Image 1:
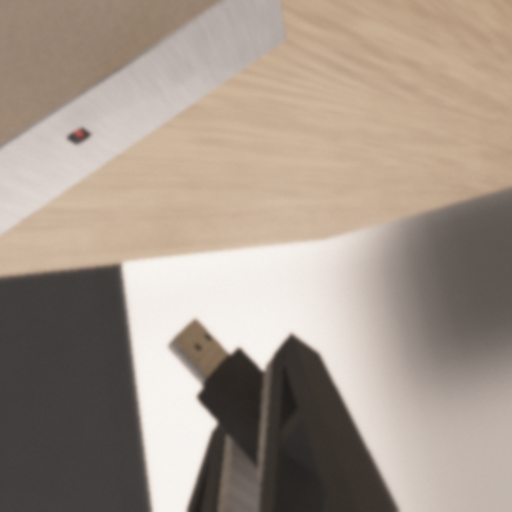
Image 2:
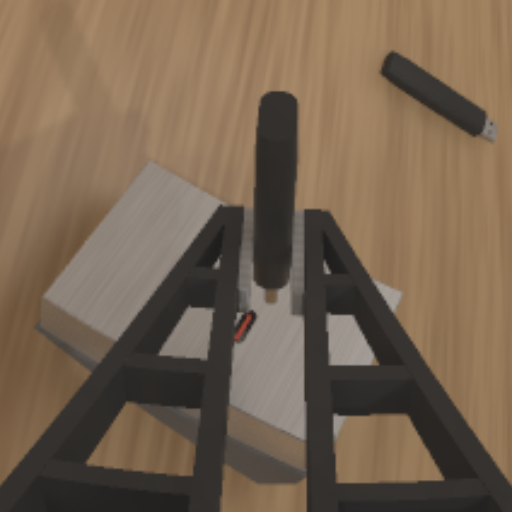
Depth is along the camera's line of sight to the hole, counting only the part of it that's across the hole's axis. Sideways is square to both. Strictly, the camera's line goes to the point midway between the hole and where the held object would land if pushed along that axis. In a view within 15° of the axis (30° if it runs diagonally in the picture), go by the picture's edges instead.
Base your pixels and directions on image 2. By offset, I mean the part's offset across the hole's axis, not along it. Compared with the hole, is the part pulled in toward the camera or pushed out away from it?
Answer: Pulled in

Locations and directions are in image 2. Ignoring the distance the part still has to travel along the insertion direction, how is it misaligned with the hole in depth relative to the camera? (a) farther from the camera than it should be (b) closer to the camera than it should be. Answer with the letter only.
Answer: b

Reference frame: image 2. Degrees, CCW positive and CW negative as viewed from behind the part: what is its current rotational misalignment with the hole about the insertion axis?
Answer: 23°

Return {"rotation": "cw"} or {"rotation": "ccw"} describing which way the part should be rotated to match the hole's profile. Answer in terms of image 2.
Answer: {"rotation": "cw"}

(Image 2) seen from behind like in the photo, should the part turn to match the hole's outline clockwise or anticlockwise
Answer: clockwise

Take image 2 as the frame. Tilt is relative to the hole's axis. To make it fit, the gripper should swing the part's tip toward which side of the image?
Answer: Left
